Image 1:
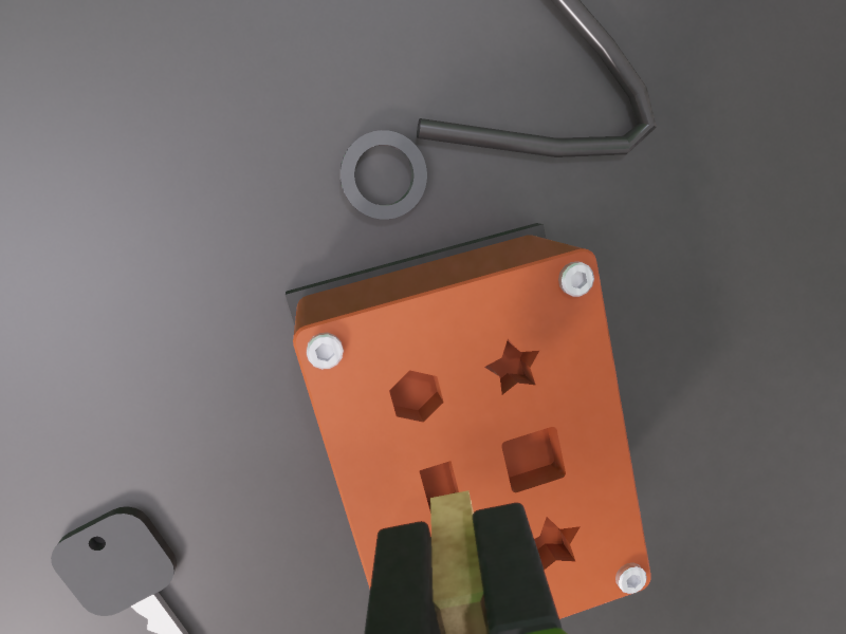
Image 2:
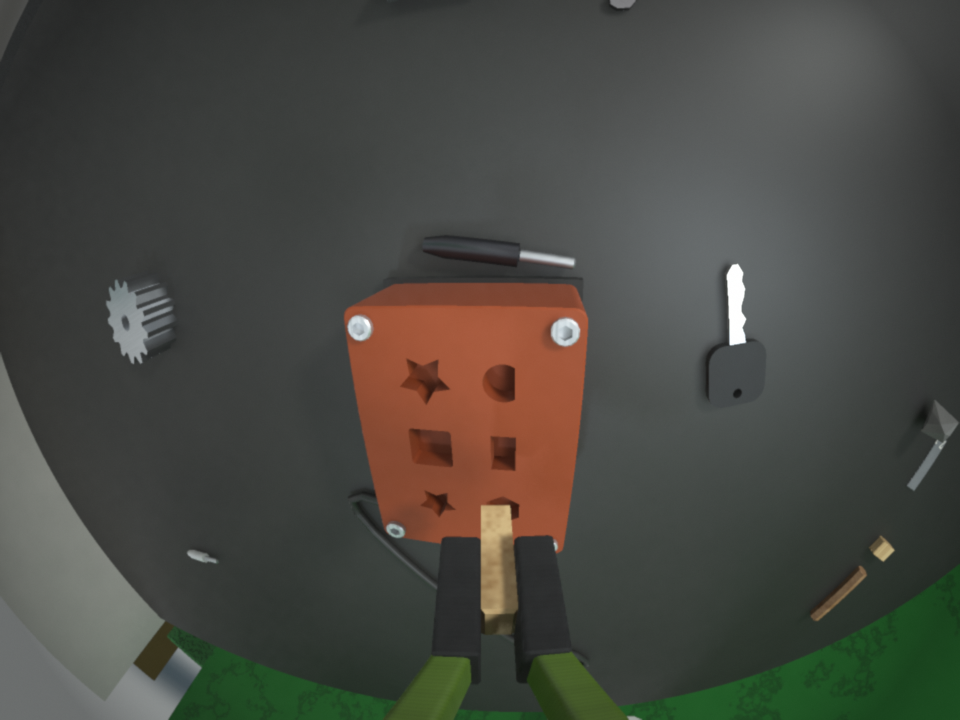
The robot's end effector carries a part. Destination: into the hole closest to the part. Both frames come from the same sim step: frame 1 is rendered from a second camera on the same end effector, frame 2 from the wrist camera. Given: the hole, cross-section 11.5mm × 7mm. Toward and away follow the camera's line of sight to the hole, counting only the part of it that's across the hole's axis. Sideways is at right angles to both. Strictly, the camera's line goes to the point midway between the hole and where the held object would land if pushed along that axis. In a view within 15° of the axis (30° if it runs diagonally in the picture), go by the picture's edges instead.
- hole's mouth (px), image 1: [441, 489]
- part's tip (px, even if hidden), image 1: [455, 520]
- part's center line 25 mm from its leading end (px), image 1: [465, 615]
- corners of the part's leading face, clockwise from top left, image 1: [435, 498], [465, 493], [475, 542], [446, 547]
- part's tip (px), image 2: [494, 518]
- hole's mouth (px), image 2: [503, 454]
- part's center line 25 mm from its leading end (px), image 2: [498, 607]
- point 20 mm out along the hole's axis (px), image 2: [493, 501]
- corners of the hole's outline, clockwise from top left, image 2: [490, 436], [516, 437], [515, 470], [491, 469]
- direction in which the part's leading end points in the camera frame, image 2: [0.00, -0.42, 0.91]
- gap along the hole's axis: 20.7 mm
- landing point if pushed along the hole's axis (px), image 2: [504, 468]
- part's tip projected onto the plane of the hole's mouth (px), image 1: [433, 468]
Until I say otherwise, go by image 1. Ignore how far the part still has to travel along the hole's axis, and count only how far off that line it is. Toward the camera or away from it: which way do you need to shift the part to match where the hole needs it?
Away
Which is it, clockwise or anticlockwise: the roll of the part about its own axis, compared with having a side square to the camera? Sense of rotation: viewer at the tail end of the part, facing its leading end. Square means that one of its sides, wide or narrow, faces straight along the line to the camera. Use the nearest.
anticlockwise
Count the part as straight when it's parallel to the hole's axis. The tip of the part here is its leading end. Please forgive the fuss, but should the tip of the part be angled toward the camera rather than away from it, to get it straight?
Yes
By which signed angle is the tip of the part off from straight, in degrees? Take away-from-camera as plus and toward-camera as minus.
+4°
